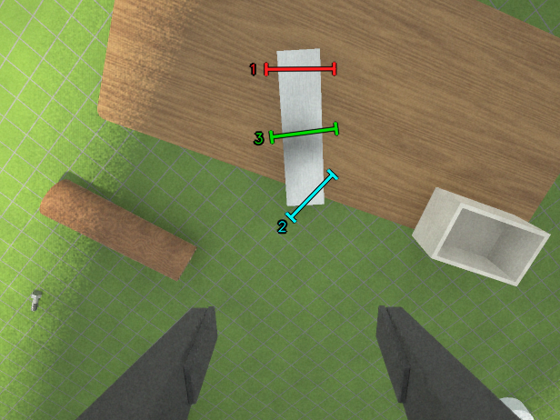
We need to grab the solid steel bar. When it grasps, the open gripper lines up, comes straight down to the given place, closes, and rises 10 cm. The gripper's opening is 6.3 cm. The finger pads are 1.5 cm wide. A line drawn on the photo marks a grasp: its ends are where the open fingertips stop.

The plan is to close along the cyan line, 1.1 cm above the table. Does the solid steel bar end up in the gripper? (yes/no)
no
